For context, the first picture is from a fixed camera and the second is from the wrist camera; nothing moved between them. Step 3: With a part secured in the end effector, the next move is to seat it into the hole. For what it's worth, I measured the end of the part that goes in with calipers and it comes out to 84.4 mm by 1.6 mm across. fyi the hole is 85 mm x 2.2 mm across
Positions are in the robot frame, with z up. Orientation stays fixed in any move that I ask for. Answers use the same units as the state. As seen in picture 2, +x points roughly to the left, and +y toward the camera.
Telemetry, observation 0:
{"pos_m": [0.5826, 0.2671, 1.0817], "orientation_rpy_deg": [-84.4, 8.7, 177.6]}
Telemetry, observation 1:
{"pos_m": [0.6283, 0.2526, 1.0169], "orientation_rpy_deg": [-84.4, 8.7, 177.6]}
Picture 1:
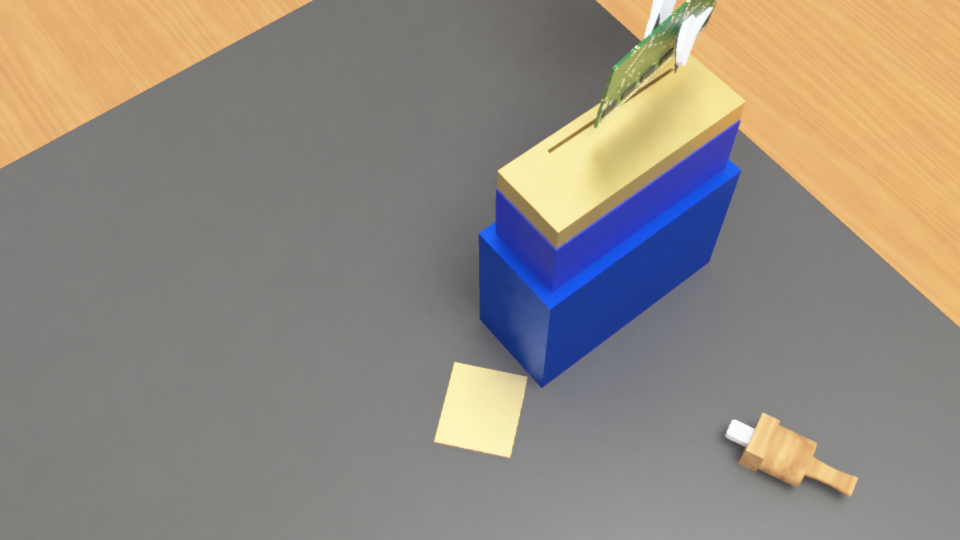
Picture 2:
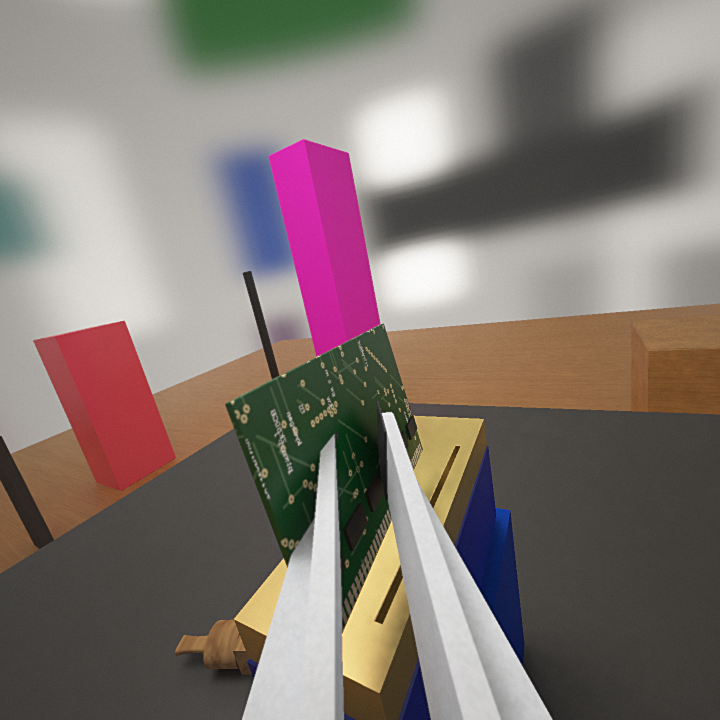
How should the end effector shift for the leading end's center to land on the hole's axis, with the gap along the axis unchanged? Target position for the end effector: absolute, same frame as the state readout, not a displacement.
[0.6136, 0.2373, 1.0169]
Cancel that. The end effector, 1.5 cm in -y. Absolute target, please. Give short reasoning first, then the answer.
Now at [0.6283, 0.2526, 1.0169]
Move by [0.0000, -0.0150, 0.0000]
x: 0.6283 + 0.0000 = 0.6283
y: 0.2526 - 0.0150 = 0.2376
z: 1.0169 + 0.0000 = 1.0169
Answer: [0.6283, 0.2376, 1.0169]
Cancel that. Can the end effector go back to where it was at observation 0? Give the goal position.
[0.5826, 0.2671, 1.0817]
